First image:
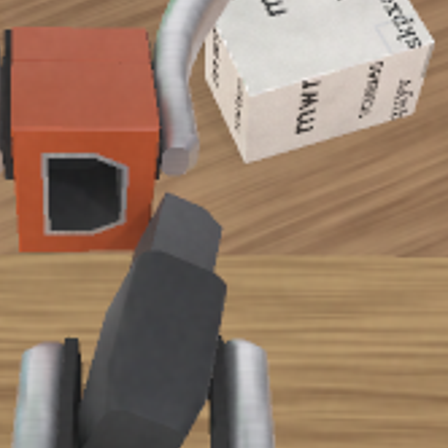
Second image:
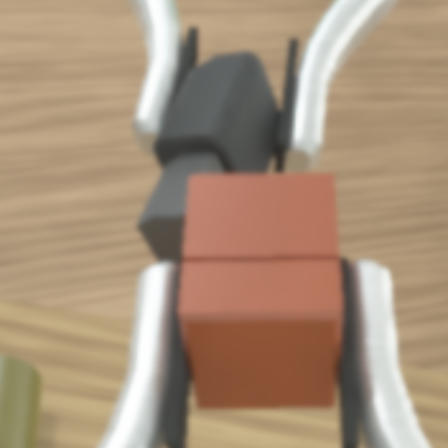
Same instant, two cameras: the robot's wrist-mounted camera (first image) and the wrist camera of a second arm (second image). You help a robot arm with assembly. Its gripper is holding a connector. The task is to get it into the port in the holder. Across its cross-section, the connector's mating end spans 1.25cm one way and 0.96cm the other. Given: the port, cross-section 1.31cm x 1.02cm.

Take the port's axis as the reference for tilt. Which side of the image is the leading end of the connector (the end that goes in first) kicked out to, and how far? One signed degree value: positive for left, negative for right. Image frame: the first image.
-15°

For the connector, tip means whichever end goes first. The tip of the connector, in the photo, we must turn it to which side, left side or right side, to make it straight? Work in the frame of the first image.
left

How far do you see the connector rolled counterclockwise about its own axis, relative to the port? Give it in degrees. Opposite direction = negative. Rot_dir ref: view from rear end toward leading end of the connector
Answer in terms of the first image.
-17

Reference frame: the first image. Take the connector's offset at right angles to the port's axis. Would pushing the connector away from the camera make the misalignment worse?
Yes

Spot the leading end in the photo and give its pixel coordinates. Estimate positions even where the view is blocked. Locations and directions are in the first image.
(180, 233)

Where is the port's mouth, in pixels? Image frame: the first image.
(85, 195)

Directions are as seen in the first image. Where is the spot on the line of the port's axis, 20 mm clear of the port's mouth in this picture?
(91, 301)

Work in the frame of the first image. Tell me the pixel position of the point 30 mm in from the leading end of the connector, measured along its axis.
(142, 393)

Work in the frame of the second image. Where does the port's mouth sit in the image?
(264, 228)

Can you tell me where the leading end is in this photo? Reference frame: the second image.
(174, 246)

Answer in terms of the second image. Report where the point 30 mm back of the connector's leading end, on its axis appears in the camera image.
(231, 117)

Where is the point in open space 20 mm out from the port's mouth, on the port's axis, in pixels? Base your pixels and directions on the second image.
(265, 134)

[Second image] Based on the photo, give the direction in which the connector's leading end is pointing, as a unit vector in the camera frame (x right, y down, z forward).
[-0.25, 0.79, -0.56]

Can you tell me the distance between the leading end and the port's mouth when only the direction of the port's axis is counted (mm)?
1.7 mm

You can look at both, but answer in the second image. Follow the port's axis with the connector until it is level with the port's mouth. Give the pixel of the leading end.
(173, 255)

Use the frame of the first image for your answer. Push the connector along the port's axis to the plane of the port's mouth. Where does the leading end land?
(179, 224)

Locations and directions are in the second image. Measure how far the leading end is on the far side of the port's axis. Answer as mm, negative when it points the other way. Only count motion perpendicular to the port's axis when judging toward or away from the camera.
7.0

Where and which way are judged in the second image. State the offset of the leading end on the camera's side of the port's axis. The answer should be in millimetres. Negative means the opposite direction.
-7.0
